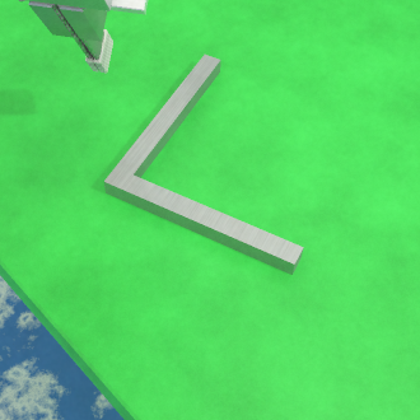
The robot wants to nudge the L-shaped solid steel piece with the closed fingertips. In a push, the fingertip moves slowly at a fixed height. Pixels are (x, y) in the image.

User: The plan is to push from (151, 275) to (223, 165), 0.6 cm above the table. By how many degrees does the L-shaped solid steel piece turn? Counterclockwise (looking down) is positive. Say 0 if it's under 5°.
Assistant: 24
